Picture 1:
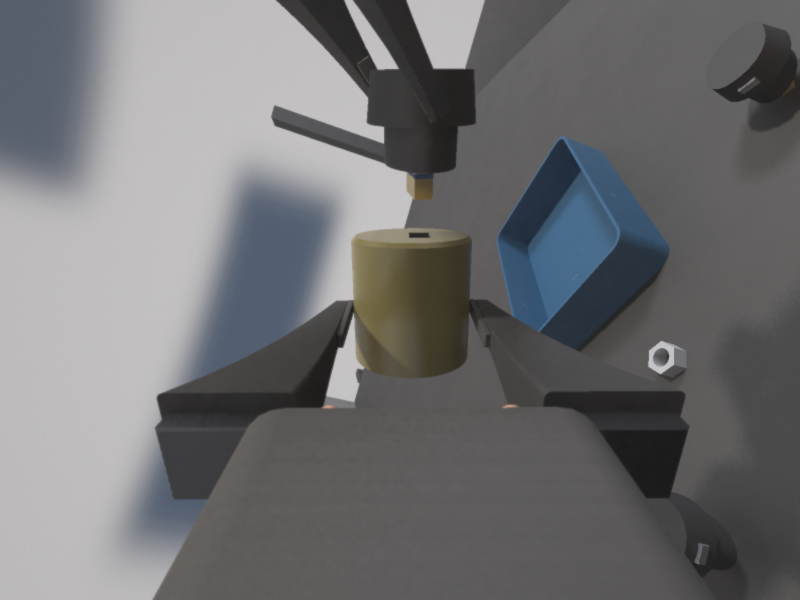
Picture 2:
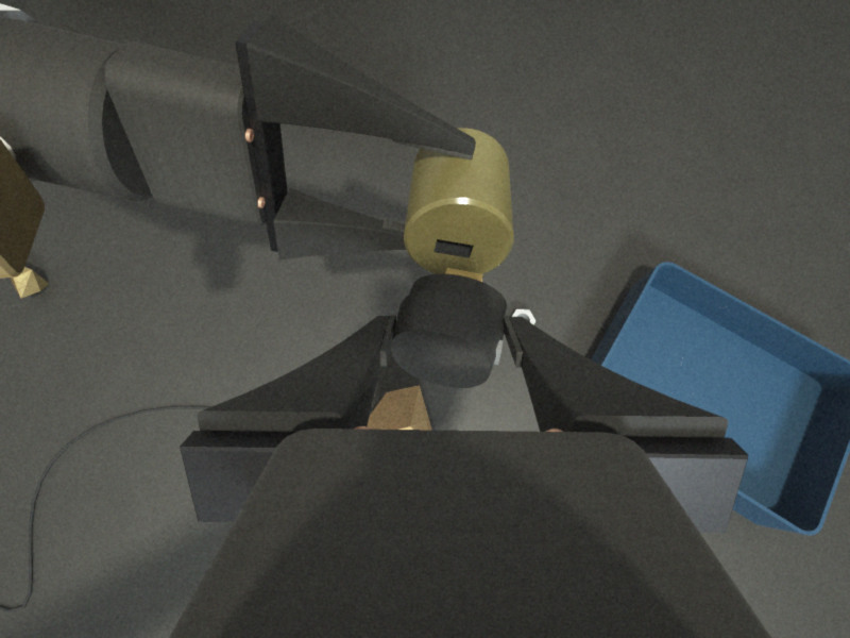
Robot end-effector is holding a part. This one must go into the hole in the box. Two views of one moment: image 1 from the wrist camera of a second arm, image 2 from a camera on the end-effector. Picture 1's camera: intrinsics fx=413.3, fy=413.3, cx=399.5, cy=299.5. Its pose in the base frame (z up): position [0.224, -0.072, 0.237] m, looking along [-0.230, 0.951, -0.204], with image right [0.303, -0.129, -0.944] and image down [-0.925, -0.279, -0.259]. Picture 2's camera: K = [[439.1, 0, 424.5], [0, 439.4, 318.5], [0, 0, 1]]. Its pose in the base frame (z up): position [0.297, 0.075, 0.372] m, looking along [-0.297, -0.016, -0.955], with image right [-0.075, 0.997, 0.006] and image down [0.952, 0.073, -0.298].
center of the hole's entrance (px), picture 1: (419, 235)
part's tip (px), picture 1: (419, 195)
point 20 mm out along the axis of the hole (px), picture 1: (419, 179)
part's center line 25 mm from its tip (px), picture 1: (420, 123)
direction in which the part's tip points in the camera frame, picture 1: [0.01, 0.88, 0.47]
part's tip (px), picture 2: (464, 276)
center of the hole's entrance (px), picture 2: (453, 248)
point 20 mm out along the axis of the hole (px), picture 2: (451, 285)
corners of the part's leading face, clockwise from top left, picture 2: (448, 267), (482, 274), (481, 285), (447, 278)
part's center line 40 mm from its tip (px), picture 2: (440, 357)
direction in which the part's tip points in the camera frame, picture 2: [0.26, -0.77, 0.59]
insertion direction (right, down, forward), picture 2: [0.07, -0.81, 0.58]
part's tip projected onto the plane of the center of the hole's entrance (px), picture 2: (465, 250)
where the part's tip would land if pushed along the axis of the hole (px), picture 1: (418, 233)
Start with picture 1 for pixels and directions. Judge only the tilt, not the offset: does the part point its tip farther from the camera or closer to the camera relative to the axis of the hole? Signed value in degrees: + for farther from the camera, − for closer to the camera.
+11.4
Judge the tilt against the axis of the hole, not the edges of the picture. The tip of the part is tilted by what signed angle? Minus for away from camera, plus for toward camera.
-11.4°
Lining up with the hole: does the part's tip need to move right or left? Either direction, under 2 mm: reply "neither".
neither
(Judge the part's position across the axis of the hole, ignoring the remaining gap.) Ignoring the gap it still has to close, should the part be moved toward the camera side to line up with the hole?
Yes
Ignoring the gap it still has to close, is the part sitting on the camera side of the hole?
No
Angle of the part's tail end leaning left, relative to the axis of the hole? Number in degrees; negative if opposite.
-0.6
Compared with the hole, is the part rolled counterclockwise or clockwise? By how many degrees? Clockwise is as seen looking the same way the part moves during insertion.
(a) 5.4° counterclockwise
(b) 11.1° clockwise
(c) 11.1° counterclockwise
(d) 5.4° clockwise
c
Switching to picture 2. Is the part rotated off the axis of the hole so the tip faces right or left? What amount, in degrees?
right, 11.2°
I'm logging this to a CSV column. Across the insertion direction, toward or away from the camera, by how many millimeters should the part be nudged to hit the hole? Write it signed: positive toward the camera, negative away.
1.1
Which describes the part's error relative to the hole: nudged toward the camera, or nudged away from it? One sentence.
It's nudged away from the camera.
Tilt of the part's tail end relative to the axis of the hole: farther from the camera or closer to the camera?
closer
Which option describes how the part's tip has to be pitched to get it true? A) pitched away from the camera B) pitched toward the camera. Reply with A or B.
B
